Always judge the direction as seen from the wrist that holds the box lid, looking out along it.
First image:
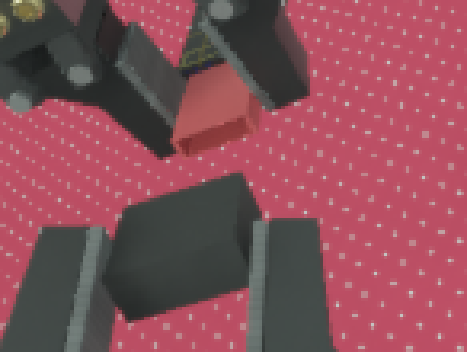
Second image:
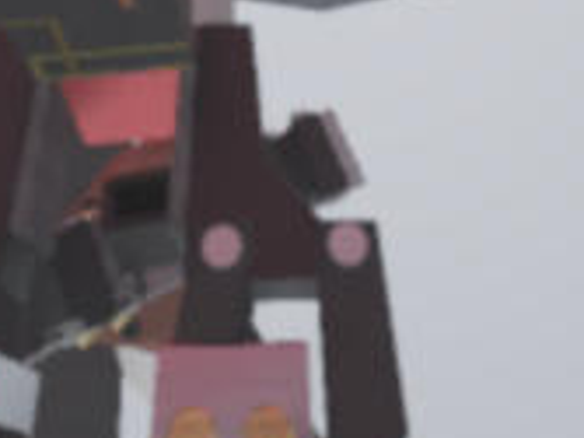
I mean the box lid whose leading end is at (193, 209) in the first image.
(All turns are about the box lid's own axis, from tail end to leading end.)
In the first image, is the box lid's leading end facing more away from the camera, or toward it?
Away
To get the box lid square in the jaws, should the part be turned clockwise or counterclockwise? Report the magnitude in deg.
17° clockwise
